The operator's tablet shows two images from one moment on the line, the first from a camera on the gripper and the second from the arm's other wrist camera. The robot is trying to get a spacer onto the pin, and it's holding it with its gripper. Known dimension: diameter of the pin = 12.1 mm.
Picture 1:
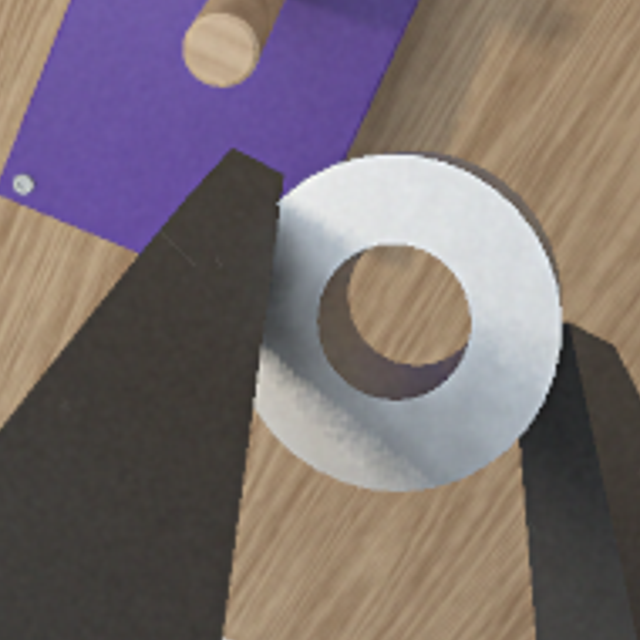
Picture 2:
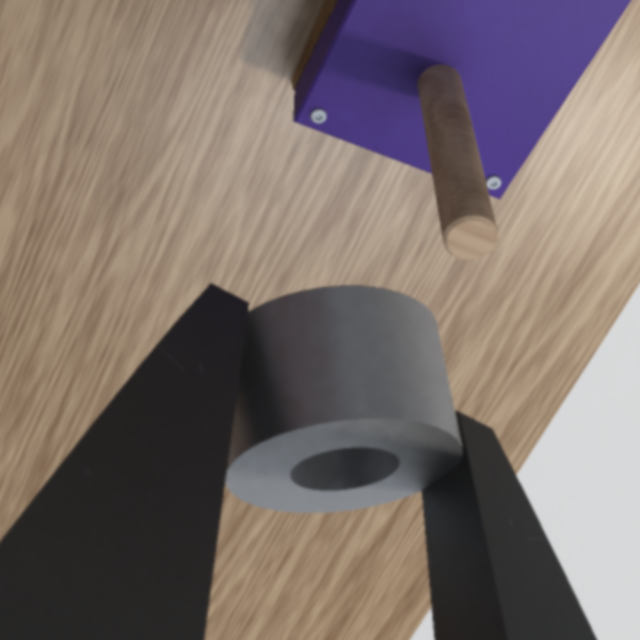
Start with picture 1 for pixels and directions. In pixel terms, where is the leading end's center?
(415, 296)
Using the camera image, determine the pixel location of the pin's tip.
(220, 51)
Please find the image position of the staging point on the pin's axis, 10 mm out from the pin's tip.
(210, 69)
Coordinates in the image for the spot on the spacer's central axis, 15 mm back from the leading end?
(401, 312)
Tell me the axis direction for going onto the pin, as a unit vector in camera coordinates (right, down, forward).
[0.01, -0.25, 0.97]
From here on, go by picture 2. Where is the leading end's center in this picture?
(328, 342)
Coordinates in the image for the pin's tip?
(471, 240)
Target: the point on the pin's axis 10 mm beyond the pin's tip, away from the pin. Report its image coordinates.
(477, 269)
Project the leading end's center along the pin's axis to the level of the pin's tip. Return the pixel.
(327, 173)
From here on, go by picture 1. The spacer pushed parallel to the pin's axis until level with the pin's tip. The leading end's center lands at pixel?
(417, 158)
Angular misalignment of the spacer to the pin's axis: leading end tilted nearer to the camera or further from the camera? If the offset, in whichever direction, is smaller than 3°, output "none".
further
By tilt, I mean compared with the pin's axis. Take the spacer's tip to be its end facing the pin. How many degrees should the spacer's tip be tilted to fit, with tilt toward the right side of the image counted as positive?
-10°
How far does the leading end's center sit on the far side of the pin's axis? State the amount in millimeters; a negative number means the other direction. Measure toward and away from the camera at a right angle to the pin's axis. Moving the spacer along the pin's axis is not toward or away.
9.6
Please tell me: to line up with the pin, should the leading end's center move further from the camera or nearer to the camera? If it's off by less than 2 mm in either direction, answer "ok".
nearer
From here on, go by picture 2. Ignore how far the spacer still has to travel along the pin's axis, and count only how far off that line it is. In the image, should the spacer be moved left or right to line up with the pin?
Right
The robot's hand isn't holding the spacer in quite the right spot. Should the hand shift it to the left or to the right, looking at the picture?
It should shift it to the right.
